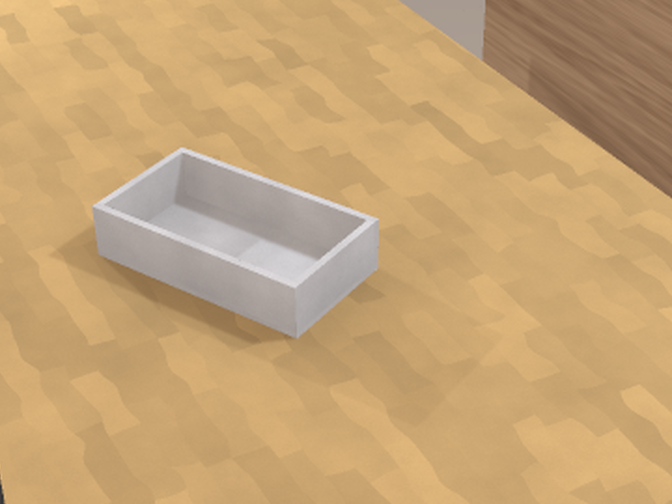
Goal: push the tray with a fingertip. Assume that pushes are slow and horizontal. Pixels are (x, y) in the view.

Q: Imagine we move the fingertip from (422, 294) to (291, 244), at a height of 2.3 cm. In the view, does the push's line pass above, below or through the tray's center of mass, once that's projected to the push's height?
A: Through it

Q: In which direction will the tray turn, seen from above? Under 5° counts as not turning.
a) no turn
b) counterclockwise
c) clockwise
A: a
